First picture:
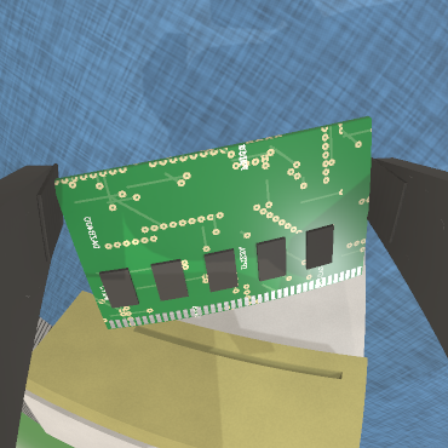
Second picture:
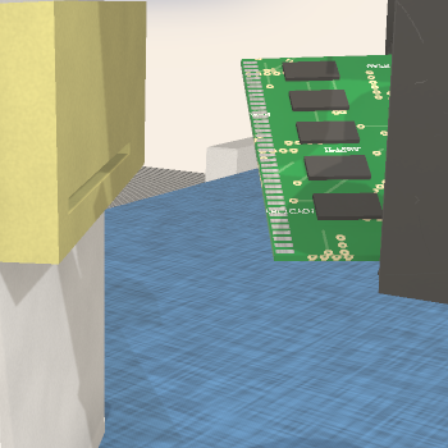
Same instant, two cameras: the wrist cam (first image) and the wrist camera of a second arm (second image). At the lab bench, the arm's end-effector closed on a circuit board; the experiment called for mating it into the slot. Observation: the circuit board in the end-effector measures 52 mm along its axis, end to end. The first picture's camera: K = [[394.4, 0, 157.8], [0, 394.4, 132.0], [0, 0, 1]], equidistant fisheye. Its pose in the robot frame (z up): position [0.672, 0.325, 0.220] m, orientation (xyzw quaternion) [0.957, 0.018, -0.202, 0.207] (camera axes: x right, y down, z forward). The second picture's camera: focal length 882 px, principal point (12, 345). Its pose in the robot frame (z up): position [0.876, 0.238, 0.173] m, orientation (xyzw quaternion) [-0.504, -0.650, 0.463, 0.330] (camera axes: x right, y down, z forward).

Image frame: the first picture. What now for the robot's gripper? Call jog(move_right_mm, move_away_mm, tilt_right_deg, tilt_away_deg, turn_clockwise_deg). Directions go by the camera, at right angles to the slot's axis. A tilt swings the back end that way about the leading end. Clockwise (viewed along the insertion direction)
jog(1.2, 6.1, 9, -2, 26)
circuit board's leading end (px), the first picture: (238, 306)
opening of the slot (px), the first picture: (235, 355)
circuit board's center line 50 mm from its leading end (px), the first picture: (218, 154)
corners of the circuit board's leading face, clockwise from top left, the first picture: (113, 325), (354, 273), (356, 276), (113, 329)
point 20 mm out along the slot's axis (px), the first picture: (240, 323)
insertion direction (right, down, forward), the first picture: [0.05, 0.91, 0.40]
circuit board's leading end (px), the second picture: (255, 147)
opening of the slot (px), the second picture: (104, 172)
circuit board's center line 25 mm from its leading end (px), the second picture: (366, 145)
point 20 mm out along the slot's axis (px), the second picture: (186, 173)
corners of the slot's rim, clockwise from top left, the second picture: (68, 198), (129, 141), (129, 153), (68, 214)
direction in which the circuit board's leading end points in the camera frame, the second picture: [-0.99, -0.01, 0.12]
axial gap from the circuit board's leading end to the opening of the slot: 35.7 mm
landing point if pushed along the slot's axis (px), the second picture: (104, 146)
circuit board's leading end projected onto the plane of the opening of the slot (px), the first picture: (229, 368)
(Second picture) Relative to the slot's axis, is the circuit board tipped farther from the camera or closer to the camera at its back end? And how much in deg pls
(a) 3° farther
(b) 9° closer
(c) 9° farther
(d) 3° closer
c
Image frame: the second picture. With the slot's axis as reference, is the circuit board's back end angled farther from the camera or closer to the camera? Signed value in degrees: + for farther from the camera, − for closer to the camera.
9
